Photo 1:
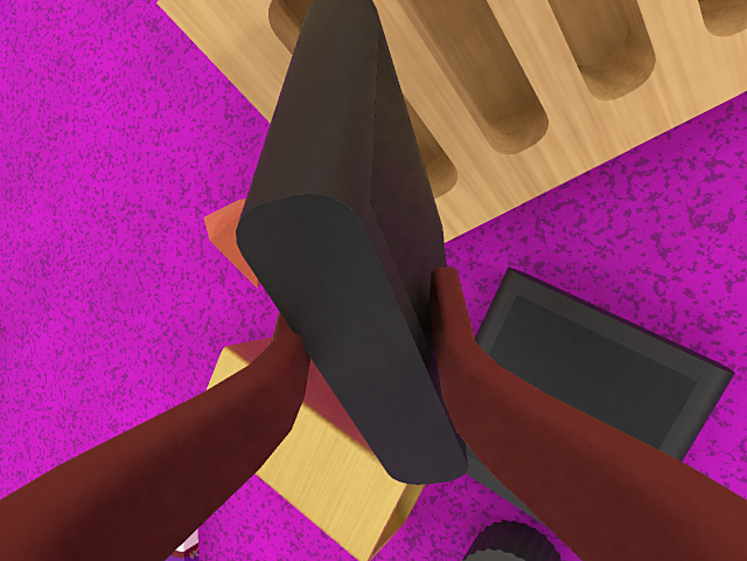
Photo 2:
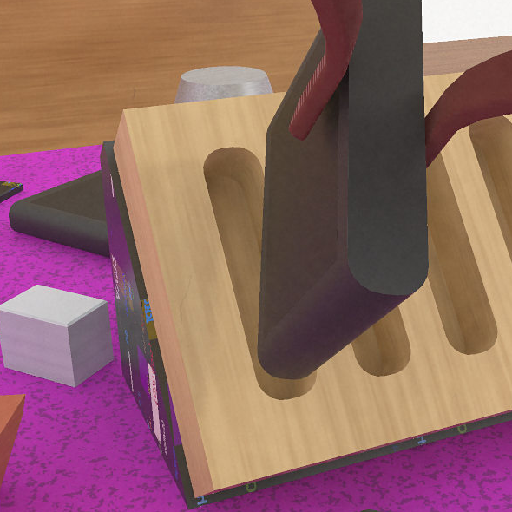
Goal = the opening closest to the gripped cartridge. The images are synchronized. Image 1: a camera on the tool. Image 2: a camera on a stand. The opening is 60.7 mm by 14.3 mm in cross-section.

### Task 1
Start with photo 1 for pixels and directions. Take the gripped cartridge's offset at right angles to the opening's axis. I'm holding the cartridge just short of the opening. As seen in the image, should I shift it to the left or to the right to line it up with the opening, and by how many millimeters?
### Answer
To the left, 2 mm

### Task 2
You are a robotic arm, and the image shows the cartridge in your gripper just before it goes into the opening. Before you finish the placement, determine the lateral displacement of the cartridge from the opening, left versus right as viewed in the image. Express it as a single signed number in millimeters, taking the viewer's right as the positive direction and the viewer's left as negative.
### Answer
+2 mm

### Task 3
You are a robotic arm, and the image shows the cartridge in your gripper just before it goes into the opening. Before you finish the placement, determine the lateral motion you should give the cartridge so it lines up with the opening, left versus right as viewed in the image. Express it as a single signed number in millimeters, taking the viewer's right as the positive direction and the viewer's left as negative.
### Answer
-2 mm

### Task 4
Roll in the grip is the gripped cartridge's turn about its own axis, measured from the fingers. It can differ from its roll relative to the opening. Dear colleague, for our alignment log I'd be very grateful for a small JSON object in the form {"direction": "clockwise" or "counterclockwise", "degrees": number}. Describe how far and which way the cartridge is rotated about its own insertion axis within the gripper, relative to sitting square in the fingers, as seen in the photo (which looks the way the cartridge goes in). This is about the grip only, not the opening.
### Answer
{"direction": "counterclockwise", "degrees": 18}

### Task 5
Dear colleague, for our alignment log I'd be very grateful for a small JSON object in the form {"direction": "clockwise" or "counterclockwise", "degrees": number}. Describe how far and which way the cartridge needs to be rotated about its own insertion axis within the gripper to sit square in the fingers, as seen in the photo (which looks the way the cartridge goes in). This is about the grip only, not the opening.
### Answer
{"direction": "clockwise", "degrees": 18}

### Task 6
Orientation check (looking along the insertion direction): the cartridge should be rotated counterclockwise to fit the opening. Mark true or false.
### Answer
True

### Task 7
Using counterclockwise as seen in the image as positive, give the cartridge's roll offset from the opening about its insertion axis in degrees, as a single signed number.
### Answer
-18

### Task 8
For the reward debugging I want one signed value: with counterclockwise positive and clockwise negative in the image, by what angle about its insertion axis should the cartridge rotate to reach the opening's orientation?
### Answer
18°

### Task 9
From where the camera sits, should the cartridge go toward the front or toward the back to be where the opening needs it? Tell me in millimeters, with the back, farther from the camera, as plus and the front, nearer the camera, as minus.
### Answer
+1 mm

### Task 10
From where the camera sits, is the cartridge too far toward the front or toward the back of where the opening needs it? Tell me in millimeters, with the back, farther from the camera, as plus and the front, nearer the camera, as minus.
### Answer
-1 mm

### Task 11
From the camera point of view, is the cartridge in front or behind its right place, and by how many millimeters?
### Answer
In front, 1 mm
